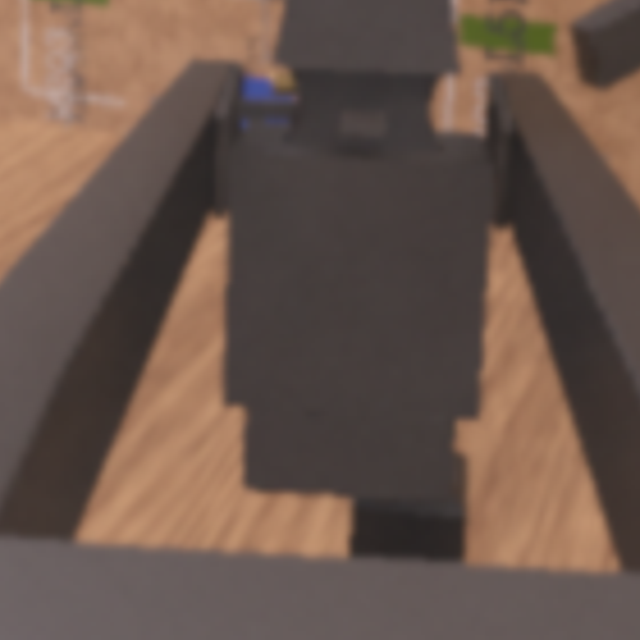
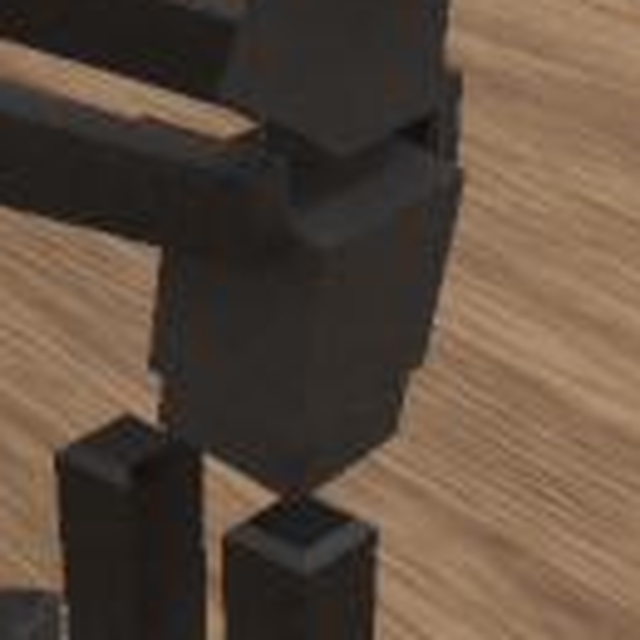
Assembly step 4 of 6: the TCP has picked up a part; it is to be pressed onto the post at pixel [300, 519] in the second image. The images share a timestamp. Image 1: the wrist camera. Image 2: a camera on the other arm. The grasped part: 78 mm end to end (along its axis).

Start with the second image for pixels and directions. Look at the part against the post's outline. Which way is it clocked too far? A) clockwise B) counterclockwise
B
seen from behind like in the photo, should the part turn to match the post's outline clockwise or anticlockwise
clockwise
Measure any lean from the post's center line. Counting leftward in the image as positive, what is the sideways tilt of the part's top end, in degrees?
-8°
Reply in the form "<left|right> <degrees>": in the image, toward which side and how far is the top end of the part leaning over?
right 8
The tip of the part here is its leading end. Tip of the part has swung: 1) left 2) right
1
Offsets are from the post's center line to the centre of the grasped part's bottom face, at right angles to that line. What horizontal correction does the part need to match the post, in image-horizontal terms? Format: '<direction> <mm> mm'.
right 3.0 mm
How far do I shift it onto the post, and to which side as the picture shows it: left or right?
3.0 mm to the right
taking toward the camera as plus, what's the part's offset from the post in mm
-12.8 mm
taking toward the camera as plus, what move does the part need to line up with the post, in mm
+12.8 mm
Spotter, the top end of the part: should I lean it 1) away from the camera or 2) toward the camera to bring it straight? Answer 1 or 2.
1
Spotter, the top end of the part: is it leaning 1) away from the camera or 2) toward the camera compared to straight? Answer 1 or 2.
2
